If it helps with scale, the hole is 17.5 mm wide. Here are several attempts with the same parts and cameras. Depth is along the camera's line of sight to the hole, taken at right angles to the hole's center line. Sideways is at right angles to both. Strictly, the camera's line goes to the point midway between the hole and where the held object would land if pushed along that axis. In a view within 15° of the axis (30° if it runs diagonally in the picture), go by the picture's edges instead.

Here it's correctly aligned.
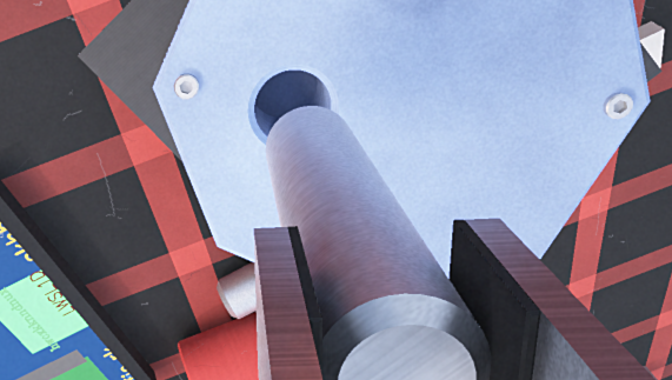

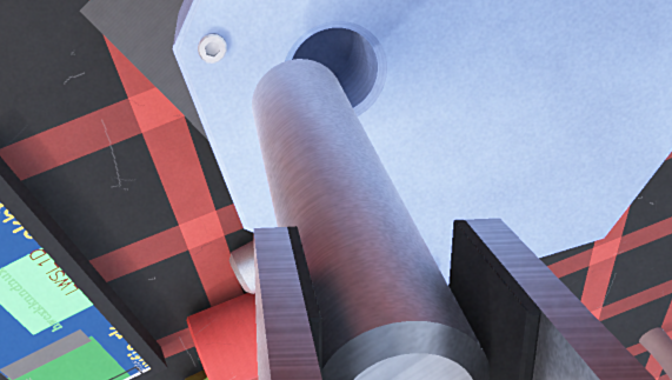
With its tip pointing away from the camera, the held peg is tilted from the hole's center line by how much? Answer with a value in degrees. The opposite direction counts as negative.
-5
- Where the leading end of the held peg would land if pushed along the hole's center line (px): (288, 81)

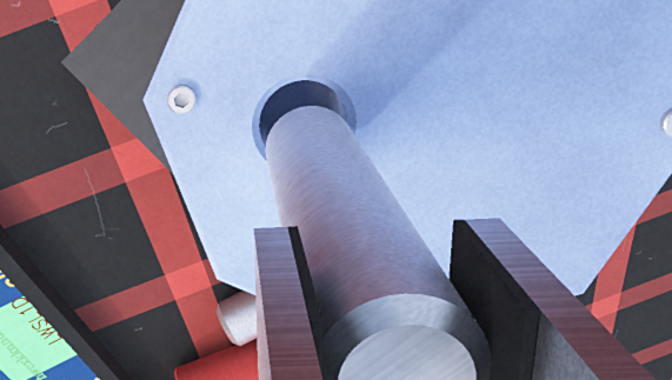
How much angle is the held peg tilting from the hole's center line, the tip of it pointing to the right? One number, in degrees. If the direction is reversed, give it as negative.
0
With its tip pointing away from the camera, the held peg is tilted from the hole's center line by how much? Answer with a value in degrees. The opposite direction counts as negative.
0
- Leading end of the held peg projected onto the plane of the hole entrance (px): (303, 134)

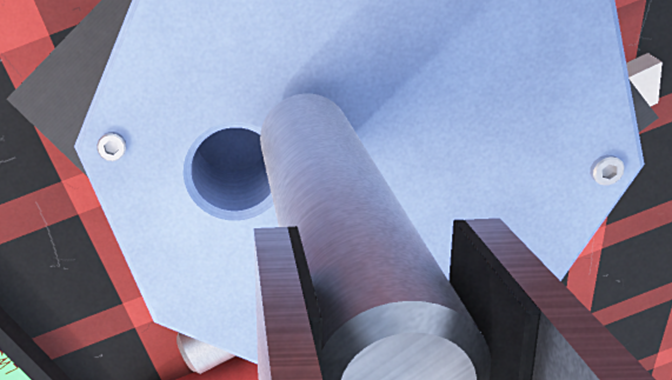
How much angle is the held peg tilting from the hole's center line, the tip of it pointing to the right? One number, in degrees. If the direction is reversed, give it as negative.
0
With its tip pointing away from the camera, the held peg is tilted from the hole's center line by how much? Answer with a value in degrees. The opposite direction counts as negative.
-2
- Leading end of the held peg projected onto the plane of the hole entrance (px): (301, 128)

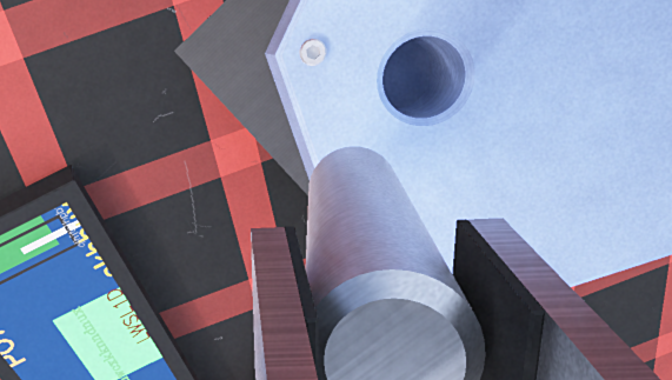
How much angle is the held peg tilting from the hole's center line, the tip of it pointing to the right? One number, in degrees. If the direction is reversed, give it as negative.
7
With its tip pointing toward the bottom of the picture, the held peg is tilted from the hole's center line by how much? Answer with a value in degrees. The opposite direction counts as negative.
-1
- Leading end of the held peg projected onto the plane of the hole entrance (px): (334, 168)

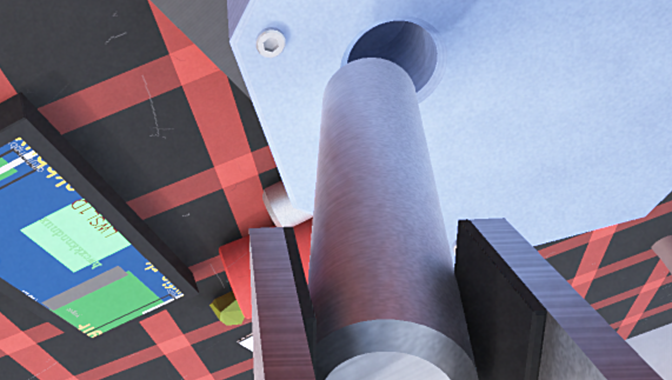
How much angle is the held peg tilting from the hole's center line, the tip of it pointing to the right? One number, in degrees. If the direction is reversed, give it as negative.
6
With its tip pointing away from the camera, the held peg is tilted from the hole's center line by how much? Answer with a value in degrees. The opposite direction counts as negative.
9
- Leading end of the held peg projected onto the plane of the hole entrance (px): (356, 68)

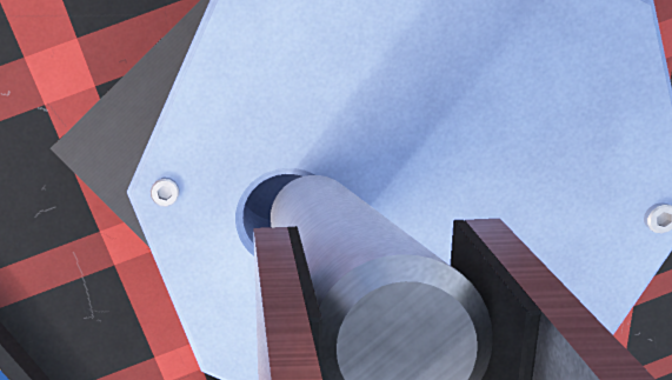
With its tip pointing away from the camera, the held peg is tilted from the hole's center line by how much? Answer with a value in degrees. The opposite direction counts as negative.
8
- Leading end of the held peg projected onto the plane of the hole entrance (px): (311, 212)

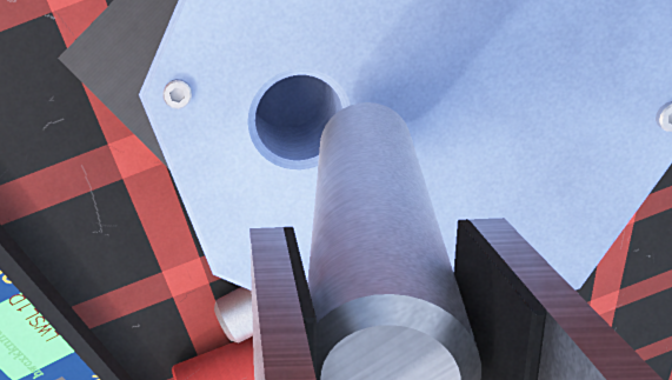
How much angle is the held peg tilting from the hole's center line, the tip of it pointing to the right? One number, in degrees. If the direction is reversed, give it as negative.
8
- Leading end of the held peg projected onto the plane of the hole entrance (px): (356, 130)
